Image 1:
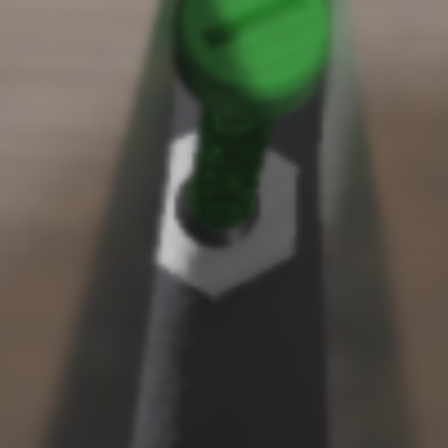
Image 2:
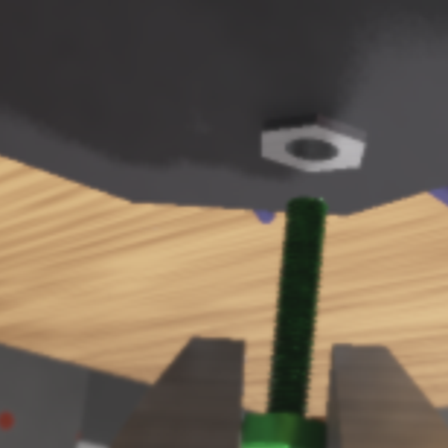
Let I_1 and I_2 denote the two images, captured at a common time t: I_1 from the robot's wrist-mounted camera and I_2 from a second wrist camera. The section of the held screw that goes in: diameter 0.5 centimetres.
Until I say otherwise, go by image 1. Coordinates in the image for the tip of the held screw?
(221, 198)
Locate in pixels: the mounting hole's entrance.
(217, 205)
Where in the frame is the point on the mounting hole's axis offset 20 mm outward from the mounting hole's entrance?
(236, 100)
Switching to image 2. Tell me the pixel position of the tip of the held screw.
(307, 204)
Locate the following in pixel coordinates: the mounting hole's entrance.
(312, 149)
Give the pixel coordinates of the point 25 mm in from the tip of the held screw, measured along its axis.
(286, 417)
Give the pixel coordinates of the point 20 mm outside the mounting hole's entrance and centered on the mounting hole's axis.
(295, 310)
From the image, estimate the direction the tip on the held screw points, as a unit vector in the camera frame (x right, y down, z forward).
[0.10, -0.96, 0.27]
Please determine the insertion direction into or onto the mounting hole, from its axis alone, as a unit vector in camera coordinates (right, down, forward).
[0.10, -0.96, 0.27]
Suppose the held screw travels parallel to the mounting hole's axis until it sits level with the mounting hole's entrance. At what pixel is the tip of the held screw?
(313, 142)
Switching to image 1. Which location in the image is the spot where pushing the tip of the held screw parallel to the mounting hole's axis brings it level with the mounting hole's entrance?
(214, 235)
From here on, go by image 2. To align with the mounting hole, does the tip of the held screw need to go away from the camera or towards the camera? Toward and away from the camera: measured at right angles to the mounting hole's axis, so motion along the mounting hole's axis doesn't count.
Away
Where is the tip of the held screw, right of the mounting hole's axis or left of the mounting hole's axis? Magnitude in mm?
0 mm
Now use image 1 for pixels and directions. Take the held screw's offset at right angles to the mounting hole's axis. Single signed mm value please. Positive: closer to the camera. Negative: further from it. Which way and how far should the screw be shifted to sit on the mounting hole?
-2
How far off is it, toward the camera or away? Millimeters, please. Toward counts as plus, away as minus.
+2 mm
